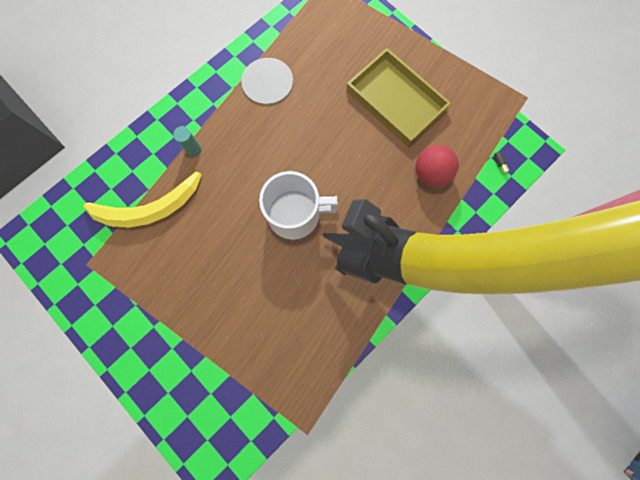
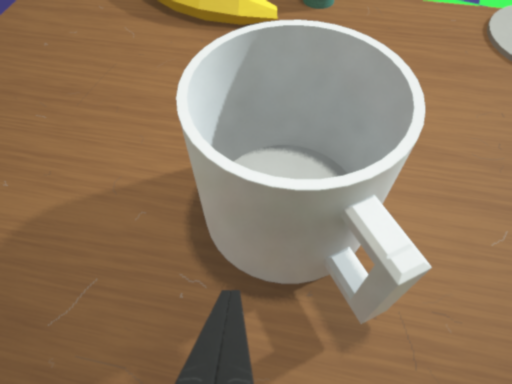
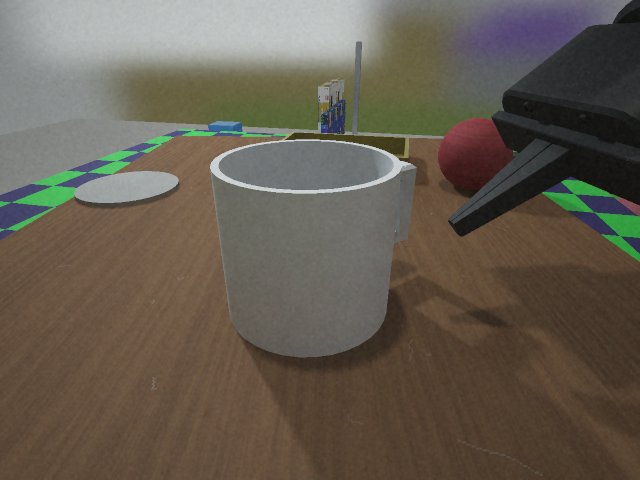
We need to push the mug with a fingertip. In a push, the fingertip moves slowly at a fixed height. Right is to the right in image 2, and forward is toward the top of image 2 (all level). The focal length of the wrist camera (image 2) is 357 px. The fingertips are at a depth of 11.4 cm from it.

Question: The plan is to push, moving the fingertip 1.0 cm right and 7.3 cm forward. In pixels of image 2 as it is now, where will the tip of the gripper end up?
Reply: (260, 132)

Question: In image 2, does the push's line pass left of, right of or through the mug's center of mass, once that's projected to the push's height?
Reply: Left of it

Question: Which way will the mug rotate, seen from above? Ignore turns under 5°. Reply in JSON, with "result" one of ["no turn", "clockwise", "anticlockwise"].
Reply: {"result": "clockwise"}
